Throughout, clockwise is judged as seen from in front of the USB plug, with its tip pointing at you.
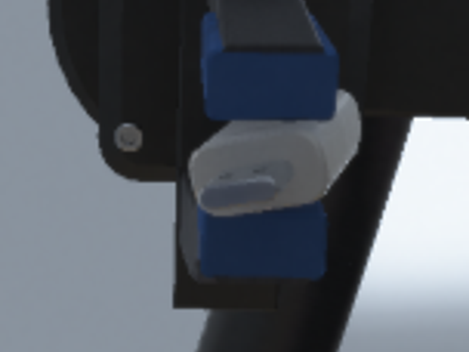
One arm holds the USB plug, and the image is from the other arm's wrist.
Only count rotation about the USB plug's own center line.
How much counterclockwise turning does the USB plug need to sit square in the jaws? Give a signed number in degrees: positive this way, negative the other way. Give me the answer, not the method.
-16
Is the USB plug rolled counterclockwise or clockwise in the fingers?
Counterclockwise
